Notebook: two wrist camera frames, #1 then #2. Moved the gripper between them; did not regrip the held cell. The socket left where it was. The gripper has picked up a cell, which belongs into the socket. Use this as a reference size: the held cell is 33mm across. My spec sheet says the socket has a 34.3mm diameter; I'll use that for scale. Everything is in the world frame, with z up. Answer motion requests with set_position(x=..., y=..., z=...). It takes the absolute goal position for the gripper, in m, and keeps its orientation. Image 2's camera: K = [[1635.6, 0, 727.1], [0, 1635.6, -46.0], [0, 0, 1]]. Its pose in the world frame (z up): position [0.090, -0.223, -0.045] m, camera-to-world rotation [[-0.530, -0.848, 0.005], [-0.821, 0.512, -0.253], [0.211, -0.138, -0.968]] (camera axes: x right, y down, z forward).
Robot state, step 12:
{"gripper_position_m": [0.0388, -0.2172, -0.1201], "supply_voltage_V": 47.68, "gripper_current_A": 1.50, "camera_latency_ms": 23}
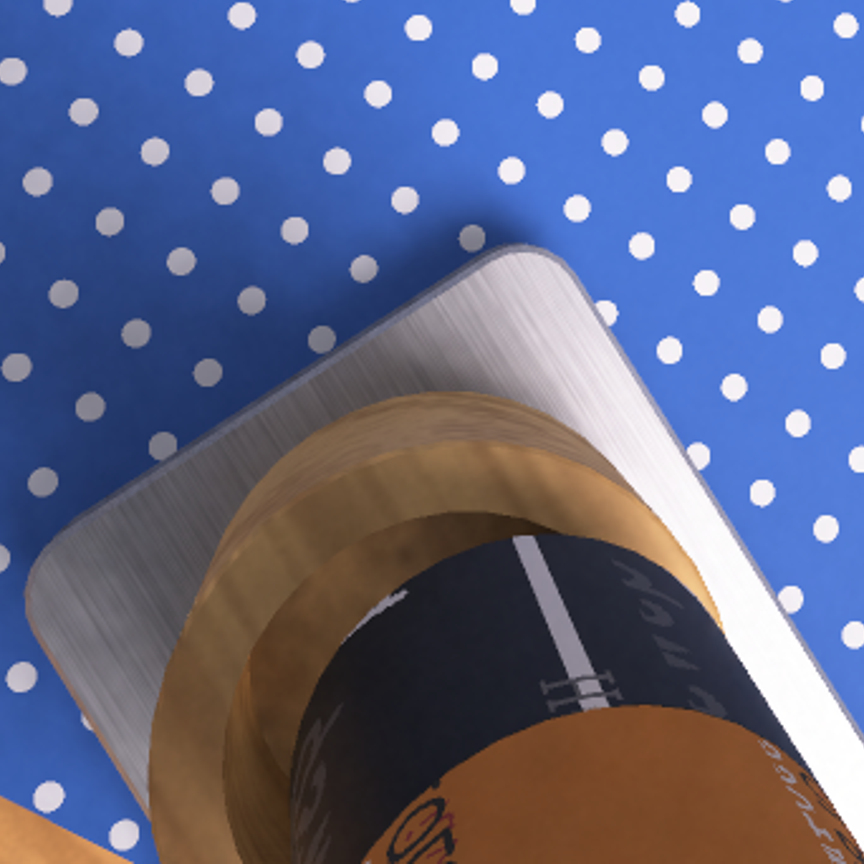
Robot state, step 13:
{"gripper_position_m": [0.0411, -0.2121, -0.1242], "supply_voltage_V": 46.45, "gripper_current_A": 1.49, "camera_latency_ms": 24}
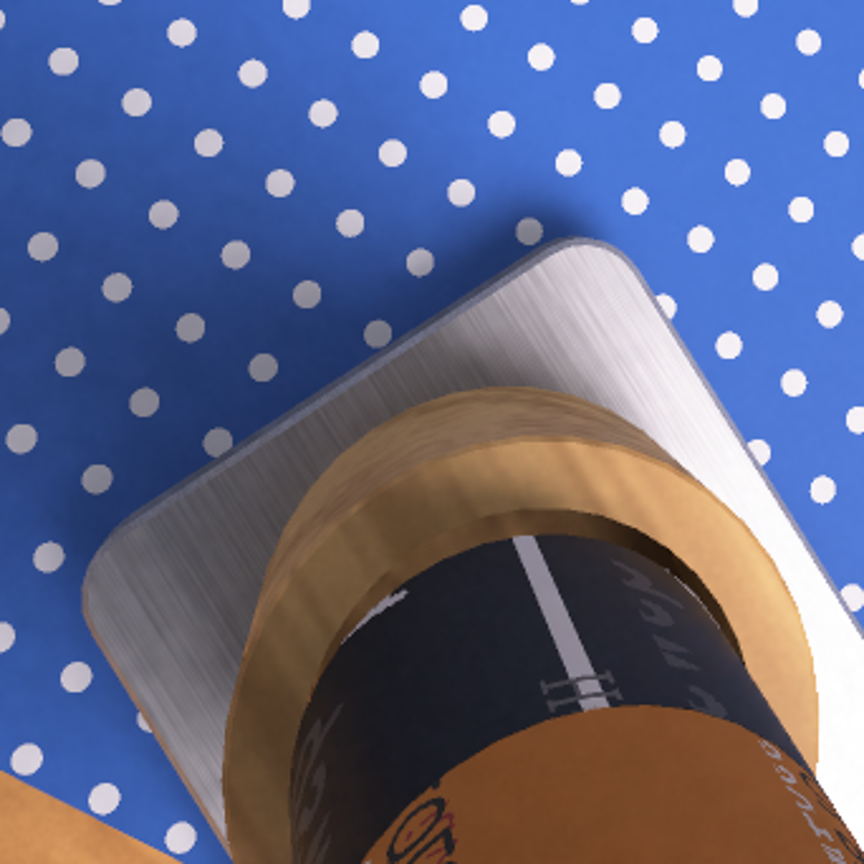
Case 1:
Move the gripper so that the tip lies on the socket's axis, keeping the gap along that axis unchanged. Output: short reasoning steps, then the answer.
Now at [0.0411, -0.2121, -0.1242]
Move by [-0.0011, -0.0005, 0.0000]
x: 0.0411 - 0.0011 = 0.0400
y: -0.2121 - 0.0005 = -0.2126
z: -0.1242 + 0.0000 = -0.1242
Final answer: set_position(x=0.0400, y=-0.2126, z=-0.1242)
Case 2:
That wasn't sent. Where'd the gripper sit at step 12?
[0.0388, -0.2172, -0.1201]
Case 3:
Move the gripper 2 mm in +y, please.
set_position(x=0.0411, y=-0.2101, z=-0.1242)
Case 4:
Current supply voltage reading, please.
46.45 V
